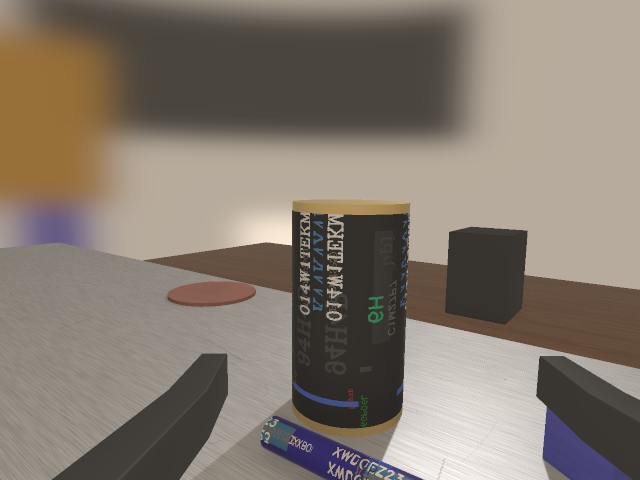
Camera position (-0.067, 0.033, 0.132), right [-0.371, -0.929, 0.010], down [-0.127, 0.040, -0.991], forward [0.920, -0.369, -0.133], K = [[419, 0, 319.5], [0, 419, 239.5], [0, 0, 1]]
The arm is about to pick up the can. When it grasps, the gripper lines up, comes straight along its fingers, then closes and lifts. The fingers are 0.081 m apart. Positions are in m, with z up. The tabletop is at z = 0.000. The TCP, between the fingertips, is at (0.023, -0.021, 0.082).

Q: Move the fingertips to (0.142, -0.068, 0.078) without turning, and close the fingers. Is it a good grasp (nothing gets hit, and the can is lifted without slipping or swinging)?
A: Yes.

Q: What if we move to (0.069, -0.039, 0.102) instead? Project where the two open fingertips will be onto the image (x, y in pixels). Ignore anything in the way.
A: (253, 263) and (471, 265)
